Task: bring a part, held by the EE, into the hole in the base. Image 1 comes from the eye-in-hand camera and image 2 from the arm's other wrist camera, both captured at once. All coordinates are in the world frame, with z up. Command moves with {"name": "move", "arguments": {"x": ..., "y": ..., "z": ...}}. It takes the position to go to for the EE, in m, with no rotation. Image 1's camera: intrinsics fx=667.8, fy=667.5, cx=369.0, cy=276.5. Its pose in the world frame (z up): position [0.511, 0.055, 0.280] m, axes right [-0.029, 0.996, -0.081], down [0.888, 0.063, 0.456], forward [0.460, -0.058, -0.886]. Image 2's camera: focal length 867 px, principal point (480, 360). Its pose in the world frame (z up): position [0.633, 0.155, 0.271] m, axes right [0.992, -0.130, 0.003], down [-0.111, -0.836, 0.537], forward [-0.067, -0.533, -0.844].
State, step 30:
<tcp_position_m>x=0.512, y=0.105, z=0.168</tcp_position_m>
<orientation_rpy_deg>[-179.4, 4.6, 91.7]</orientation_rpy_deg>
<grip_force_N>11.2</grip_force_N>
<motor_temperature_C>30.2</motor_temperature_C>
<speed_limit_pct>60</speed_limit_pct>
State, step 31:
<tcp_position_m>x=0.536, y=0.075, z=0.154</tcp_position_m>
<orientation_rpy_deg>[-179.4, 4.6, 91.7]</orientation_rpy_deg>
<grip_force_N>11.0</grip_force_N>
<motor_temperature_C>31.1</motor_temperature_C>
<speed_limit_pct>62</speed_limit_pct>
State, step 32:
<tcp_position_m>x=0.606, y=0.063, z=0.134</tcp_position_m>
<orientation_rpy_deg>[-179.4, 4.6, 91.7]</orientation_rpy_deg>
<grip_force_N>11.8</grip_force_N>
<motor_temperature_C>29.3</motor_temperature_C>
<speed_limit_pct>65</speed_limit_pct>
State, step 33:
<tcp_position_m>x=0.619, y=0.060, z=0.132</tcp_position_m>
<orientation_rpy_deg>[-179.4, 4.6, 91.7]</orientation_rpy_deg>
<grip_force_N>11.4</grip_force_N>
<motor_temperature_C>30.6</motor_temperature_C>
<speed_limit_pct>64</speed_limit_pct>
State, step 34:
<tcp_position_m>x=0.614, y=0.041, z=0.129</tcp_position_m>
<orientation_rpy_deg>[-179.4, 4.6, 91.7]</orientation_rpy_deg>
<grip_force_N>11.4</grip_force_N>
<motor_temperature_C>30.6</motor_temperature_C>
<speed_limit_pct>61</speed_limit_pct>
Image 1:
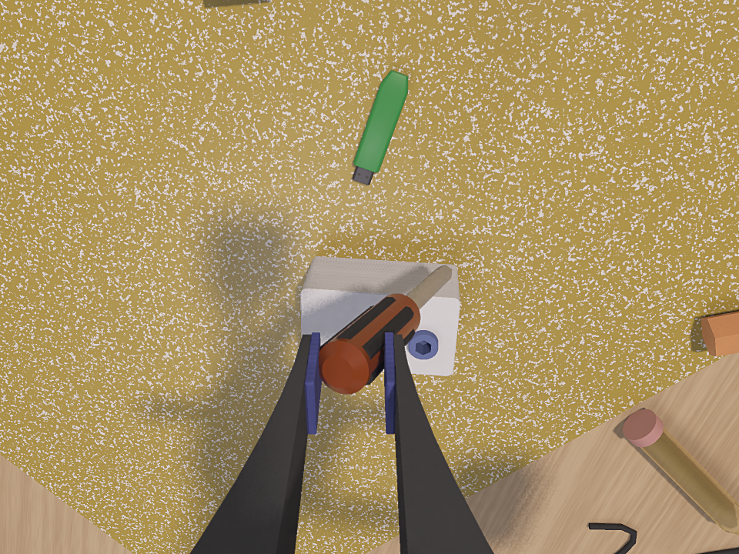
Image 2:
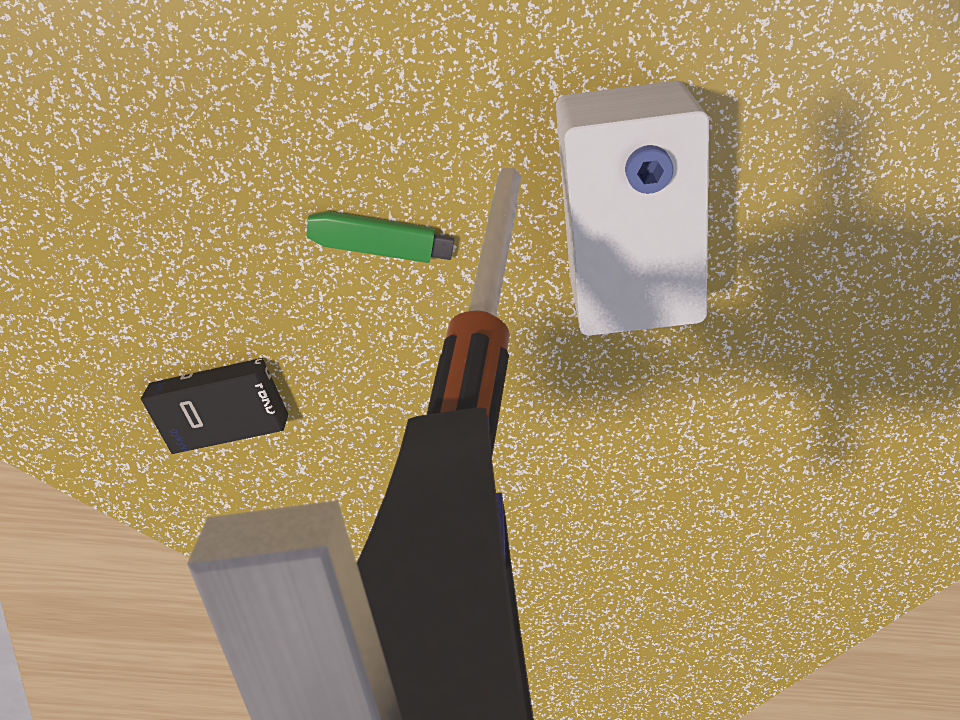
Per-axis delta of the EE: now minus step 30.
x=0.102, y=-0.064, z=-0.039
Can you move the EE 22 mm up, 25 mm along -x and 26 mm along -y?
{"name": "move", "arguments": {"x": 0.589, "y": 0.015, "z": 0.151}}
